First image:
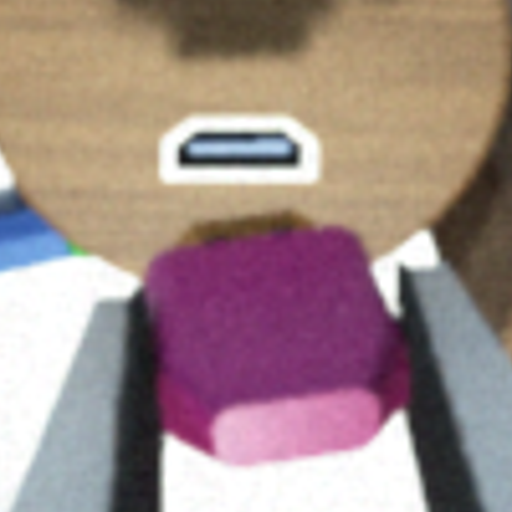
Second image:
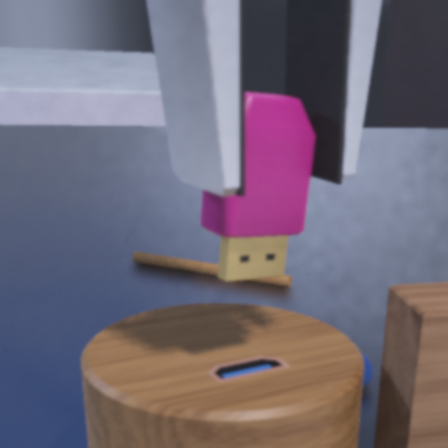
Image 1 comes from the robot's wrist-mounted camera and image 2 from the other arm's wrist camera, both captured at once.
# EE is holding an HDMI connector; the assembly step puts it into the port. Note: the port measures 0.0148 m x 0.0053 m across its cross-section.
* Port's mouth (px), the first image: [239, 150]
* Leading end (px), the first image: [244, 235]
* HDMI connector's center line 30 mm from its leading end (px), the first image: [291, 408]
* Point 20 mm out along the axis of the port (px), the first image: [244, 234]
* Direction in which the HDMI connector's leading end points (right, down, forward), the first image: [-0.13, -0.27, 0.95]
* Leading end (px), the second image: [248, 276]
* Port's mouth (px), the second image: [247, 367]
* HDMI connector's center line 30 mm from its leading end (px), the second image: [263, 114]
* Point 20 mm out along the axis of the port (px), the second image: [248, 274]
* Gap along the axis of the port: 19.7 mm
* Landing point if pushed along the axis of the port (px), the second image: [247, 368]
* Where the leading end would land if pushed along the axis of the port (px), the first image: [239, 152]
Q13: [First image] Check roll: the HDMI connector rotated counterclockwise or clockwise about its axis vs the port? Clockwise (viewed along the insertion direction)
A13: Counterclockwise
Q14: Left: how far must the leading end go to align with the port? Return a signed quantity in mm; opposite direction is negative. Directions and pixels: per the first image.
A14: 0.0
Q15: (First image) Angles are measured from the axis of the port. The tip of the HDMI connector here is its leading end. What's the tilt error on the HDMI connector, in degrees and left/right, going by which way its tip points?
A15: 5.3° left
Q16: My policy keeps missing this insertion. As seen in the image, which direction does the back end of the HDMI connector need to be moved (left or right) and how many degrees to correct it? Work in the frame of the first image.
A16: Left, 5.3 degrees
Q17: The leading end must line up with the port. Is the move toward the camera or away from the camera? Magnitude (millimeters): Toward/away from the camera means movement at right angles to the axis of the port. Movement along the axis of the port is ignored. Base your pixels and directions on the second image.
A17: Away, 0.3 mm
